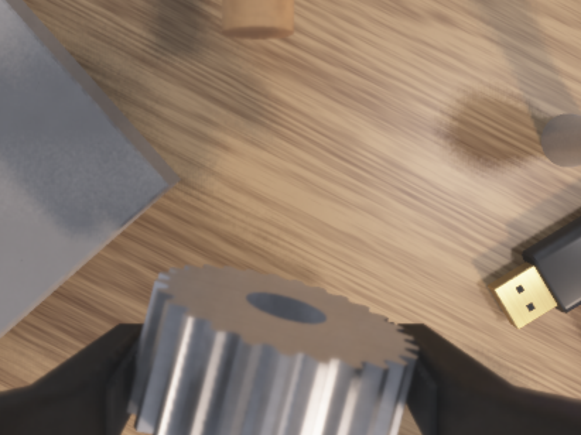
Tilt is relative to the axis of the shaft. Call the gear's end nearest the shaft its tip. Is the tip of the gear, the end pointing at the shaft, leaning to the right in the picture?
Yes

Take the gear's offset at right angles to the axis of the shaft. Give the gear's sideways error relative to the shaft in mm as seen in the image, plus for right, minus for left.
+4.8 mm

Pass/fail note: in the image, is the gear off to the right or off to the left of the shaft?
Off to the right

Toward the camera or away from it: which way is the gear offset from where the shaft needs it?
Toward
